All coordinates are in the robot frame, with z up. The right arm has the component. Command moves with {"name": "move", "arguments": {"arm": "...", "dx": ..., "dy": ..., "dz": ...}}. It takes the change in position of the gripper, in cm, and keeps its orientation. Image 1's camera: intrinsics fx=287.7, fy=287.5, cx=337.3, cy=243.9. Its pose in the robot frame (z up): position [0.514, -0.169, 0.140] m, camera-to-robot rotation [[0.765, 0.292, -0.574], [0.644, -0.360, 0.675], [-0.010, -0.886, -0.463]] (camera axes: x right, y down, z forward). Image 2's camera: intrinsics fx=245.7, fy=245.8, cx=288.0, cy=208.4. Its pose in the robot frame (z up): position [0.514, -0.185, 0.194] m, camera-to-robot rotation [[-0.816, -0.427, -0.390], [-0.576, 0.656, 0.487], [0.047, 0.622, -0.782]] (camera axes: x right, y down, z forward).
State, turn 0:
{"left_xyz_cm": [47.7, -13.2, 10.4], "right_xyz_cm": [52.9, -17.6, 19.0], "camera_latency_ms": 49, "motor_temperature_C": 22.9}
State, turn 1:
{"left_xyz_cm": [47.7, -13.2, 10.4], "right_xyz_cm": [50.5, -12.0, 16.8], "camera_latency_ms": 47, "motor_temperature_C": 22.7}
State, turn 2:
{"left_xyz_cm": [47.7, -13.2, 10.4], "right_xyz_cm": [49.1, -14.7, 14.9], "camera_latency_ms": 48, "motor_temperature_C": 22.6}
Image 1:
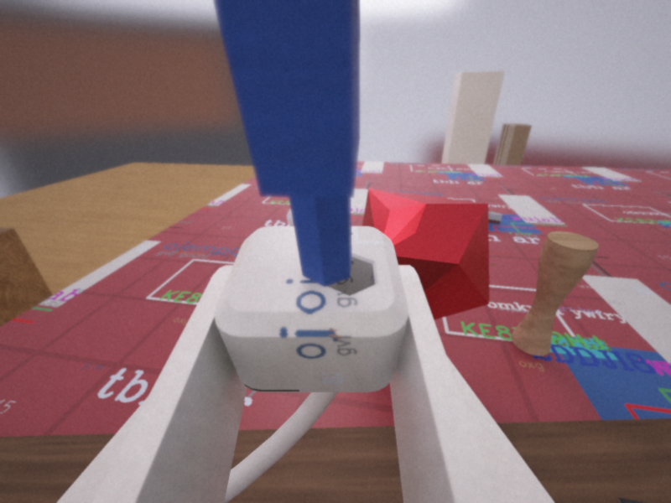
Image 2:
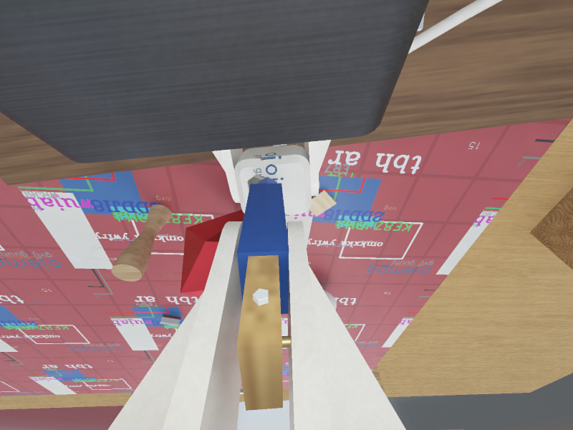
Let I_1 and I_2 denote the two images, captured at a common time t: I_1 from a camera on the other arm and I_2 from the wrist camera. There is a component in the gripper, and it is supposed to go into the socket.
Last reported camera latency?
48 ms

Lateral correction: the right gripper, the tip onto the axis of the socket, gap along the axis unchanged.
{"name": "move", "arguments": {"arm": "right", "dx": 0.3, "dy": 0.2, "dz": 0.0}}
